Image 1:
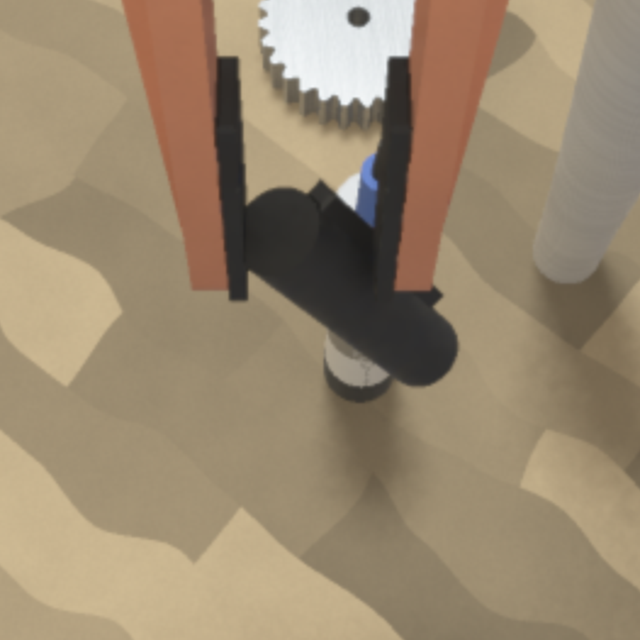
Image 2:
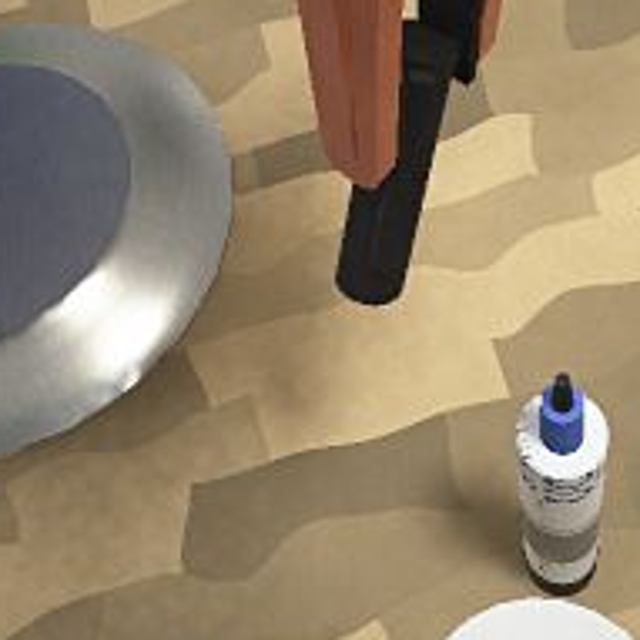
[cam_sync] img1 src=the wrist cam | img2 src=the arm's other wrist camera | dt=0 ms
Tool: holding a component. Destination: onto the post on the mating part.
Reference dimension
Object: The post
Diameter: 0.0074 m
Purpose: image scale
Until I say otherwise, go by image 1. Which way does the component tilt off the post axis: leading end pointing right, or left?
Right

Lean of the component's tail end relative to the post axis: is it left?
Yes
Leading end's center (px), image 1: (422, 350)
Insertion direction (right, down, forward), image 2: [0.10, 0.55, 0.83]

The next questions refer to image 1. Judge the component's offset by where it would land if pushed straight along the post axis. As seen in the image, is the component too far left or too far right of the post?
Too far right

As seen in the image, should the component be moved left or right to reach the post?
Left

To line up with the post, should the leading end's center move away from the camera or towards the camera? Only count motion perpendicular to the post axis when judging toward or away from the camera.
Away

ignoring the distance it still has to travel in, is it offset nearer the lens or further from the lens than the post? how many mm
nearer the lens, 31.3 mm
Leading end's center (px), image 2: (369, 282)
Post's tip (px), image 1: (386, 144)
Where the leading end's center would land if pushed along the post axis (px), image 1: (421, 355)
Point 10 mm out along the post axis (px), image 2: (562, 353)
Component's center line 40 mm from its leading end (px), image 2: (413, 71)
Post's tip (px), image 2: (562, 379)
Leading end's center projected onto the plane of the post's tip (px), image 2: (371, 289)
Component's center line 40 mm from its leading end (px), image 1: (295, 246)

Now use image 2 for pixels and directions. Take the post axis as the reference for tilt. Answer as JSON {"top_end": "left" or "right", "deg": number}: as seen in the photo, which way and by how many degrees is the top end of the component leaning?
{"top_end": "right", "deg": 17}

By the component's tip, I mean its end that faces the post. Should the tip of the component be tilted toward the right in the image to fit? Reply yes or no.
yes

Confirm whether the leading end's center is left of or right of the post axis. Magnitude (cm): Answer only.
Left, 2.66 cm

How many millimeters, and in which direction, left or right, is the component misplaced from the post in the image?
26.6 mm, left

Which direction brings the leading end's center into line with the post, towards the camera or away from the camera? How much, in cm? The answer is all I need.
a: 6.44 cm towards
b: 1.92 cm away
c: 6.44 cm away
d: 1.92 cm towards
d

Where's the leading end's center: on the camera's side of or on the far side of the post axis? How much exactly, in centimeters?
Far side, 1.92 cm
